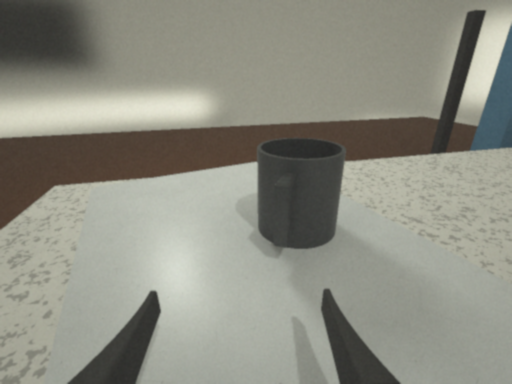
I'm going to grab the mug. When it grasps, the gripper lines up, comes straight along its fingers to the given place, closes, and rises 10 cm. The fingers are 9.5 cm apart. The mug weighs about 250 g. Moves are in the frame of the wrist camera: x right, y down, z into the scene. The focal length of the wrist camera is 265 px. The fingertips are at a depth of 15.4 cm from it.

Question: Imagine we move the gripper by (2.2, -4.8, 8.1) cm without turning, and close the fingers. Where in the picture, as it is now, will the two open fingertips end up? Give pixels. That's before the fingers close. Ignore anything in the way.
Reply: (217, 208) and (324, 207)

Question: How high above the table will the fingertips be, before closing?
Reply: 5.0 cm

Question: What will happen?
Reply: It's held firmly, and lifts cleanly.
